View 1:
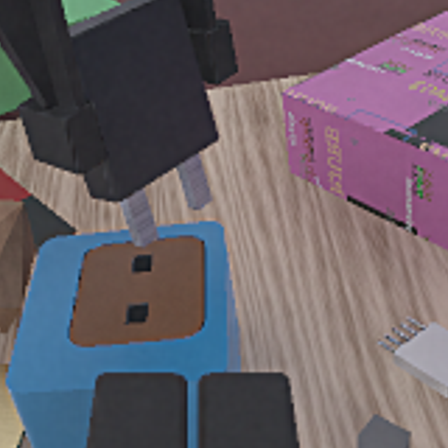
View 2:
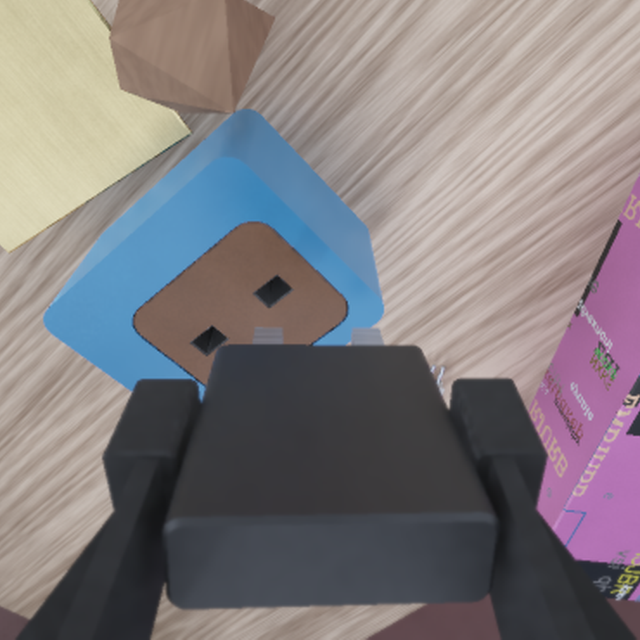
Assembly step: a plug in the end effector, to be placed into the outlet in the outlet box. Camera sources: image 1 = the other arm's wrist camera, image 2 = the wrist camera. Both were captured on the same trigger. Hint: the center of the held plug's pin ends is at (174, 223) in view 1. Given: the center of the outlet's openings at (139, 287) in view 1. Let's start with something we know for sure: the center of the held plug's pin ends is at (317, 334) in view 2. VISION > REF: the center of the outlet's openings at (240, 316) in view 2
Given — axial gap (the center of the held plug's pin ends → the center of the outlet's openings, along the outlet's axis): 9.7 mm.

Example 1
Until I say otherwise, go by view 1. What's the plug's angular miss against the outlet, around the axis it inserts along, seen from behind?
43 degrees clockwise
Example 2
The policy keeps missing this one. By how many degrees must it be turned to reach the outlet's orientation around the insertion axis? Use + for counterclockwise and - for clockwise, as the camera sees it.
43°
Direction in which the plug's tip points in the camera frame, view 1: [0.27, 0.90, 0.34]
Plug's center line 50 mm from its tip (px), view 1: (122, 58)
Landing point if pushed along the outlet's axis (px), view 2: (316, 309)
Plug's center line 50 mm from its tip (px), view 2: (328, 491)
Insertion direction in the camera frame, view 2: [-0.03, -0.45, 0.89]
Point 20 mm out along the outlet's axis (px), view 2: (229, 372)
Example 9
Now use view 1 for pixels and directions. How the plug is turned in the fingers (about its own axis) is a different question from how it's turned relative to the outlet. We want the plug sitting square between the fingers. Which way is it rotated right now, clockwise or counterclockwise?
Right now it's rotated clockwise, by 2°.
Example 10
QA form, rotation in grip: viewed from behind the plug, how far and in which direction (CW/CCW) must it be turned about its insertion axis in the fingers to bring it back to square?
2° CCW
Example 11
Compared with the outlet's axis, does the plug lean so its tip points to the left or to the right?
Right
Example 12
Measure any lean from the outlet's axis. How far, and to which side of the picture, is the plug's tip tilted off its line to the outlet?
6° to the right
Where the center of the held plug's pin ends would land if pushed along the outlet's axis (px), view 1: (180, 250)
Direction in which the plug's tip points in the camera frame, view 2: [-0.05, -0.26, 0.96]
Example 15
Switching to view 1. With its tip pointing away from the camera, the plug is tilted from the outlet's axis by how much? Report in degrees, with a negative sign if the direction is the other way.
-10
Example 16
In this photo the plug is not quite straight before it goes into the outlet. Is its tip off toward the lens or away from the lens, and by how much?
Toward the lens, 10°
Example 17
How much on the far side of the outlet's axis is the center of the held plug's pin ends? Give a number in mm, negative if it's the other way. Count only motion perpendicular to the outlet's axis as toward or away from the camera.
+13.3
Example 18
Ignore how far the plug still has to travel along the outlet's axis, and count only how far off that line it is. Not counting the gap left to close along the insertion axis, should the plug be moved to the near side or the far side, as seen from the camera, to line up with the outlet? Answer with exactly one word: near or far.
near
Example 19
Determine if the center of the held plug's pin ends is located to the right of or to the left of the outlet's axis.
Right
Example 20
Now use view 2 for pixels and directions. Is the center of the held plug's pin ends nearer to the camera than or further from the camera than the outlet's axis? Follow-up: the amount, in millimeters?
Nearer, 3.9 mm
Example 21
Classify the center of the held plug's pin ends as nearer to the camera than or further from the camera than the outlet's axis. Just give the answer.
Nearer
